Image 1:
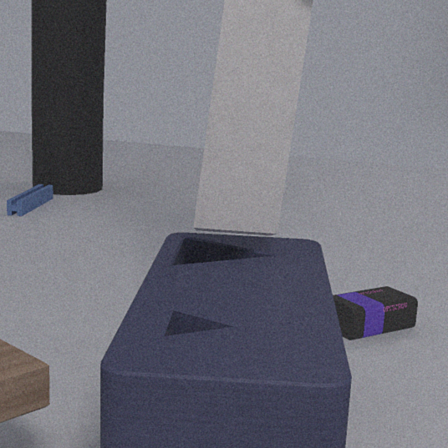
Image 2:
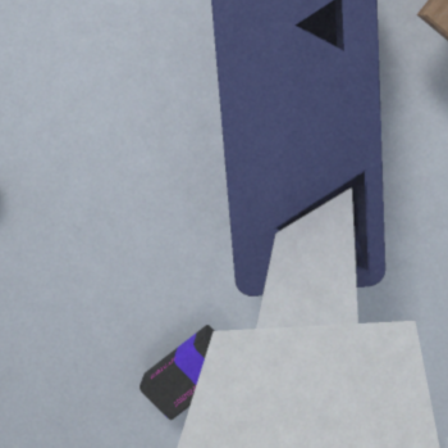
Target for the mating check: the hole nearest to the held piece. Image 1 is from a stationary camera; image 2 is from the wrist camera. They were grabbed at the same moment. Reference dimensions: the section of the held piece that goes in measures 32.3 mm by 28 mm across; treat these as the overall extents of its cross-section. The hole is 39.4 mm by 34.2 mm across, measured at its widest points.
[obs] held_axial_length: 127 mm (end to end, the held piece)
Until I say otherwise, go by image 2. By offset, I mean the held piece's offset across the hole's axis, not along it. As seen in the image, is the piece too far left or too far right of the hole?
Too far left

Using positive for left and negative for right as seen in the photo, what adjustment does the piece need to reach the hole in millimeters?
-3.5 mm

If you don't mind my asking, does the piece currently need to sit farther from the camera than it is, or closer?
farther

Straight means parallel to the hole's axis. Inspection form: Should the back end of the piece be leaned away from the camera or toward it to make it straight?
The back end should be leaned 6° toward the camera.

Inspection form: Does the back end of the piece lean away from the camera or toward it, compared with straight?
The back end leans 6° away from the camera.

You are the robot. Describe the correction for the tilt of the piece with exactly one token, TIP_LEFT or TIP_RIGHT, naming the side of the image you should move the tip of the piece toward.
TIP_LEFT

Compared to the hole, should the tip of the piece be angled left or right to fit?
Left.
